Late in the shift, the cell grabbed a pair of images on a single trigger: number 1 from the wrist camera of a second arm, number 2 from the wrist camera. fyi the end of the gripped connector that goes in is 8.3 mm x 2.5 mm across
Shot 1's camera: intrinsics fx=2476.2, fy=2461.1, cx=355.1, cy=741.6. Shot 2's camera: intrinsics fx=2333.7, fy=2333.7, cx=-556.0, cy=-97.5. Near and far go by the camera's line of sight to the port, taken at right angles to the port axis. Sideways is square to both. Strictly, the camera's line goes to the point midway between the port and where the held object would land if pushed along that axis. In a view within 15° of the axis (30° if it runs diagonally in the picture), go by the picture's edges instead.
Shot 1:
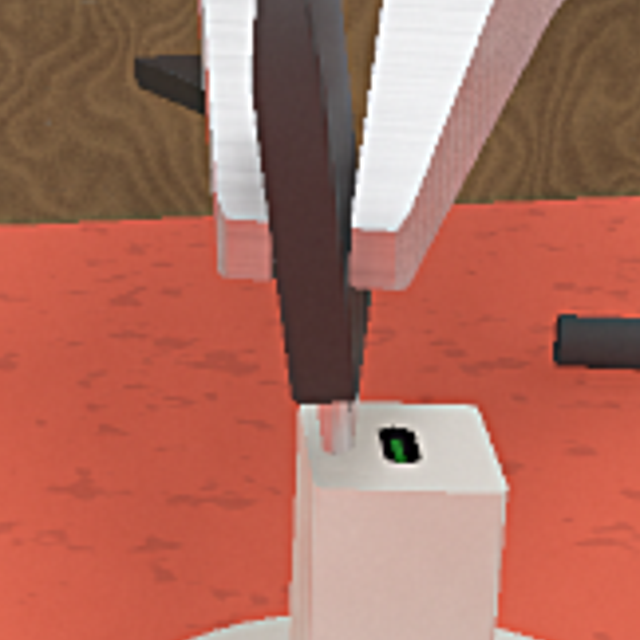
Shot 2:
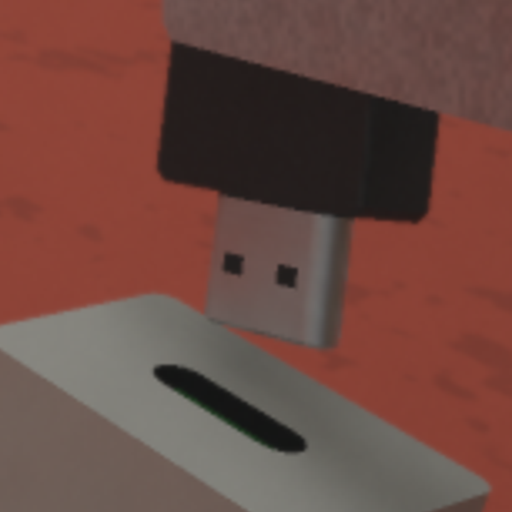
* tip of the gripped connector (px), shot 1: (341, 425)
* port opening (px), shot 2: (228, 407)
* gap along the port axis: 2.2 mm
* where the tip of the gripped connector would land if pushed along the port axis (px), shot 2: (258, 372)

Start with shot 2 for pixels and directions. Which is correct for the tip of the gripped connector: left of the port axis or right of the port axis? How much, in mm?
0.9 mm right

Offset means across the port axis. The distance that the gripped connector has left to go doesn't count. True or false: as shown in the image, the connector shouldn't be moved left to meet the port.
False
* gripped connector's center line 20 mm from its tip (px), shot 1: (316, 209)
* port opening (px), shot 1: (399, 445)
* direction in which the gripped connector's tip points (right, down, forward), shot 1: [0.09, 0.72, 0.69]
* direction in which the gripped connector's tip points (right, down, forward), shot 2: [-0.13, 0.99, -0.03]
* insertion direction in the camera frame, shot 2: [-0.15, 0.94, 0.30]

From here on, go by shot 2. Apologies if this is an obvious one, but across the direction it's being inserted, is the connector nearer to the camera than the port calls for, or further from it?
further

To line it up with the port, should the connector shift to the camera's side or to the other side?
the camera's side

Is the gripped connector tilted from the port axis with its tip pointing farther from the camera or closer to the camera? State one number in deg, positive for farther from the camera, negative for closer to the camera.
-17

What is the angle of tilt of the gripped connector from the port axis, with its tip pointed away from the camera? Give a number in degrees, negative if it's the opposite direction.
-17

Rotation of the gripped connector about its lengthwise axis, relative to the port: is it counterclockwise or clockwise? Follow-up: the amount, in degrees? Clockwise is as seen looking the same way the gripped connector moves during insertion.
9° clockwise
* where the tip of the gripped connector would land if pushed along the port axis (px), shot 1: (339, 451)

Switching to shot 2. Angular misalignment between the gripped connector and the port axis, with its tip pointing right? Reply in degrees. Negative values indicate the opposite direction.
9

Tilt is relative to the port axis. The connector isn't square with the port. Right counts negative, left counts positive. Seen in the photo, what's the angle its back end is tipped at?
9°
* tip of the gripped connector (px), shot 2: (269, 334)
